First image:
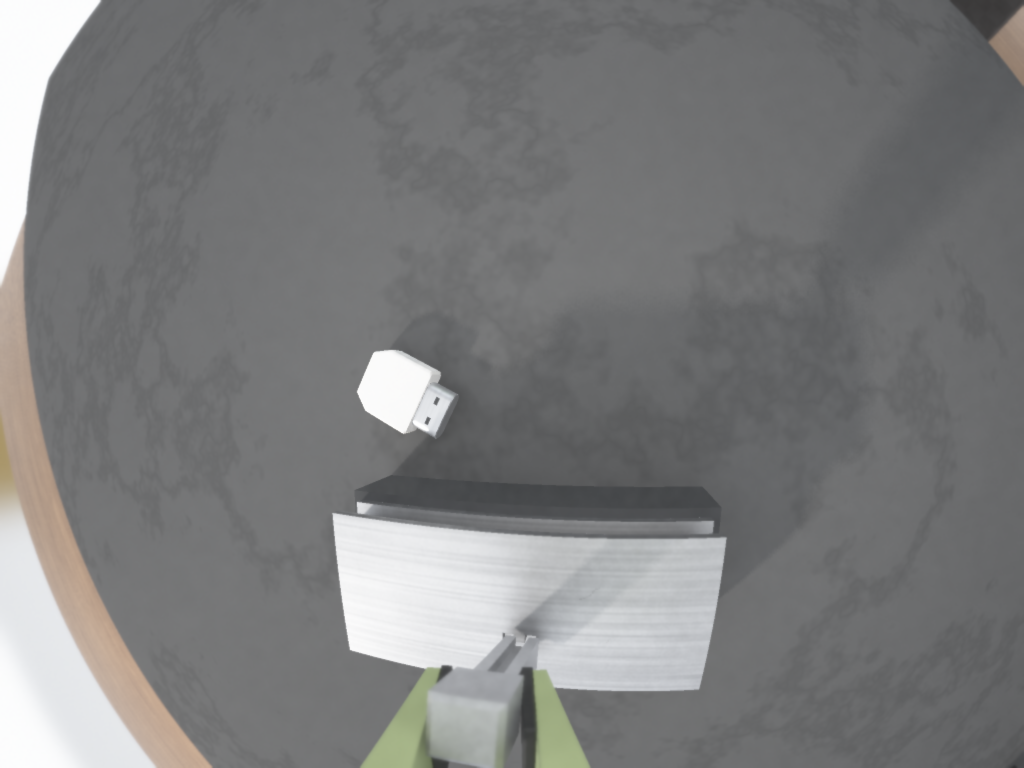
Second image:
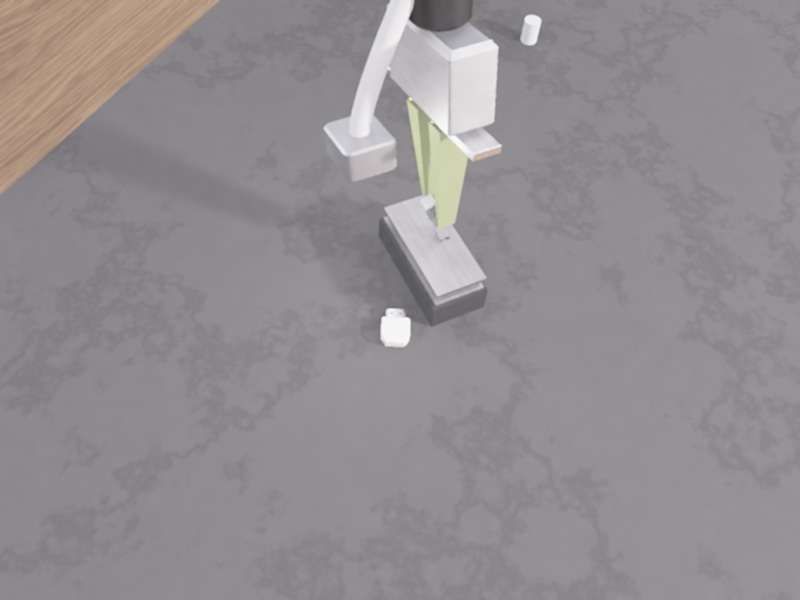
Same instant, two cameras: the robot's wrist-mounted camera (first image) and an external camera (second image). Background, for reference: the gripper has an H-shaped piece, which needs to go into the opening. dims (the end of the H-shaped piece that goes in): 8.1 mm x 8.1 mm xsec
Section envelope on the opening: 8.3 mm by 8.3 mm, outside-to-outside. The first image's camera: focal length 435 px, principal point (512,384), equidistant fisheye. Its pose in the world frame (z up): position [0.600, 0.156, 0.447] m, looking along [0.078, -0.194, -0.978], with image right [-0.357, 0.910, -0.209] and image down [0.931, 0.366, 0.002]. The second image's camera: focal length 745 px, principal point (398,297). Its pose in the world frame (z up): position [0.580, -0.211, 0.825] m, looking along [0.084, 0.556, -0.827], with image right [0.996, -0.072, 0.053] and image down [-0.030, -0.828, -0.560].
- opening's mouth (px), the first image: (518,647)
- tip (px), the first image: (521,652)
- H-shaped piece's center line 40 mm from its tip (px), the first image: (480,710)
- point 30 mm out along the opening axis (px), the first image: (488,727)
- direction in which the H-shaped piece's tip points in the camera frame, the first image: [0.18, 0.34, 0.92]
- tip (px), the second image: (442,234)
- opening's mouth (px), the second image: (443,236)
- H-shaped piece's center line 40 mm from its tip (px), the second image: (430,207)
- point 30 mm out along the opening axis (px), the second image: (447,212)
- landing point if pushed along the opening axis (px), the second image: (442,236)
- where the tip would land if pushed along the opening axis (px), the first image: (523,646)
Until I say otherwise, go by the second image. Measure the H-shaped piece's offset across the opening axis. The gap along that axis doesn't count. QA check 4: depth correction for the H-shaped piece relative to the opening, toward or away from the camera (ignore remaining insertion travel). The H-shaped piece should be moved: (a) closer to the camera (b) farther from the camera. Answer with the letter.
a
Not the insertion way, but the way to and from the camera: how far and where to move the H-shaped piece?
0.6 mm closer to the camera
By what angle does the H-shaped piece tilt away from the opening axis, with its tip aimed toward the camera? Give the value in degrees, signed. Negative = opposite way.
-11.0
